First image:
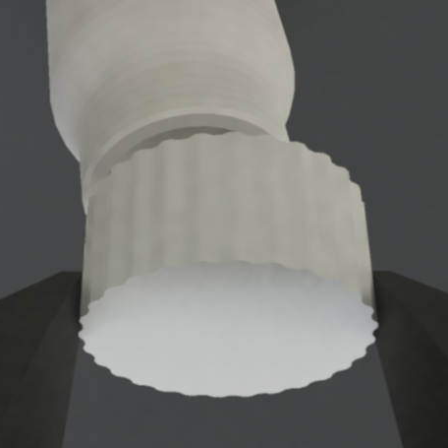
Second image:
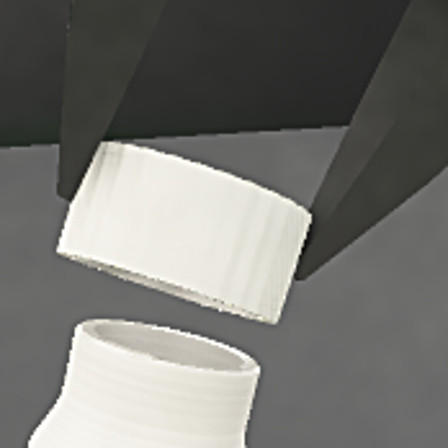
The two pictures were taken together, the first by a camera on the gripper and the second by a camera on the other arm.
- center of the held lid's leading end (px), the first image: (224, 220)
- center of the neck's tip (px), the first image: (190, 194)
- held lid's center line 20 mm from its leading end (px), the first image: (226, 332)
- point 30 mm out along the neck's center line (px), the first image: (215, 335)
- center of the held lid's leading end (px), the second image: (167, 288)
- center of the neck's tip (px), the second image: (169, 344)
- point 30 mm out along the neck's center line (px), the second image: (204, 191)
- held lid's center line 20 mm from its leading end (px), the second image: (199, 185)
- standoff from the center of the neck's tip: 11.4 mm
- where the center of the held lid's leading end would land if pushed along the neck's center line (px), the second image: (154, 346)
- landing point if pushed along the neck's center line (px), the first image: (214, 170)

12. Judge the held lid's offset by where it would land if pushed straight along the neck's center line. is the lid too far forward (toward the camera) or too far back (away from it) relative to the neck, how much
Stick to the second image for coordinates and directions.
too far forward, 5.8 mm

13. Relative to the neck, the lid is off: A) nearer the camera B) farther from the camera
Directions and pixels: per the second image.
A

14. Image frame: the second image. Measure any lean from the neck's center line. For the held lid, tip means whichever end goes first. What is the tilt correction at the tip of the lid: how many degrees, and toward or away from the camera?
10.6° away from the camera

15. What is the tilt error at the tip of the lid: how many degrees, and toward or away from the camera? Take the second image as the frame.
10.6° toward the camera

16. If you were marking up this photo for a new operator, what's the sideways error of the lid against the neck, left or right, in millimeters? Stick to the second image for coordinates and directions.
Left, 2.8 mm

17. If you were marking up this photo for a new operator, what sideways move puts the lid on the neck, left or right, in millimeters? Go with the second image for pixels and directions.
Right, 2.8 mm

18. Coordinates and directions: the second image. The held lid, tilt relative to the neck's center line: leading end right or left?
left

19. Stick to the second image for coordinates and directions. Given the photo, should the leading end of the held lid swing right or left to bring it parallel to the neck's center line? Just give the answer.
right

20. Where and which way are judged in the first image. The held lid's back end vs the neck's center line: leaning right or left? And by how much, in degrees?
left, 8.3 degrees

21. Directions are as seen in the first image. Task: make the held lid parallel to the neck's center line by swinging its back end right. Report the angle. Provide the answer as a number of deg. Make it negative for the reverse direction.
8.3
